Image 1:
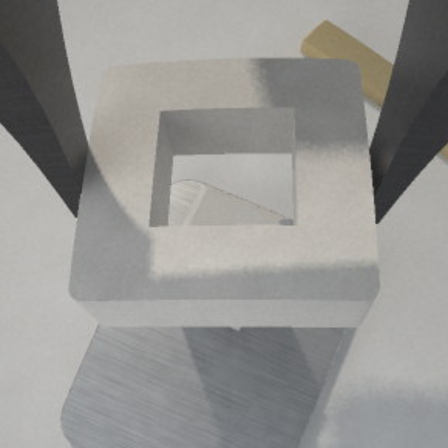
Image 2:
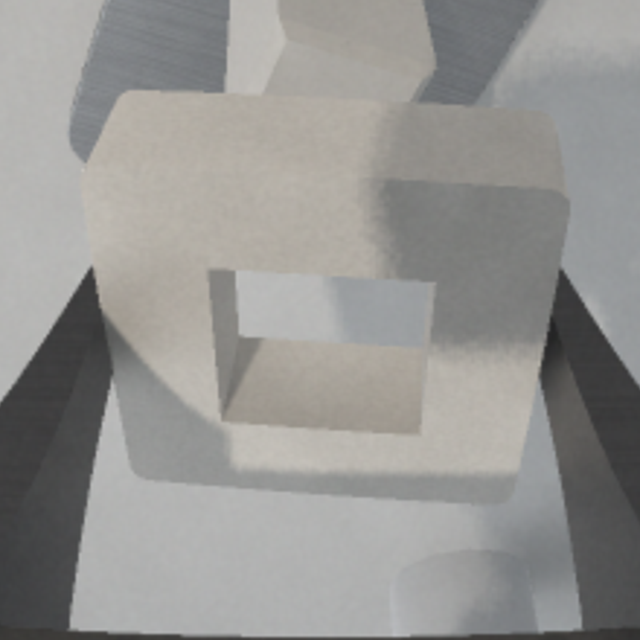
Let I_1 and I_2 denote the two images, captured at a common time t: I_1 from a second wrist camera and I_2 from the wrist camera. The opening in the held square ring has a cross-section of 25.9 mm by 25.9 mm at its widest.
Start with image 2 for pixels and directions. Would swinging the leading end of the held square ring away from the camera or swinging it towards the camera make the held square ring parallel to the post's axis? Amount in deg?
8° towards
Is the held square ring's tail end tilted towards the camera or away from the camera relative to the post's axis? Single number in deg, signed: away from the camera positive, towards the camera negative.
-8
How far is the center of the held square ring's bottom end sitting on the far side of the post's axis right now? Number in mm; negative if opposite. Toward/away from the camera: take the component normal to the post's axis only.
2.3
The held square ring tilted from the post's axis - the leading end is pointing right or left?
right
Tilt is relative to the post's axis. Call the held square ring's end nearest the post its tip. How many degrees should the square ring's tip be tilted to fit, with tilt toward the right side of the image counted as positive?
-7°
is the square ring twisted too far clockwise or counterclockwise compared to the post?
counterclockwise
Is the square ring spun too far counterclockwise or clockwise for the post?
Counterclockwise
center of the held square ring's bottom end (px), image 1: (230, 204)
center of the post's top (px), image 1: (227, 238)
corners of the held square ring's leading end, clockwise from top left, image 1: (120, 112), (349, 107), (364, 328), (95, 327)
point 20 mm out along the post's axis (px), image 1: (232, 212)
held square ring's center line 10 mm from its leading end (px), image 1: (227, 180)
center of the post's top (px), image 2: (327, 114)
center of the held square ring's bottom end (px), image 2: (331, 271)
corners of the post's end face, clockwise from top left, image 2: (286, 39), (421, 81), (364, 181), (238, 146)
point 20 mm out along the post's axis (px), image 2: (334, 204)
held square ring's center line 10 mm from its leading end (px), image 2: (324, 322)
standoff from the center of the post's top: 30.5 mm
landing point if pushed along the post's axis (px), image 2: (322, 126)
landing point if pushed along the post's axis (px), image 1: (224, 246)
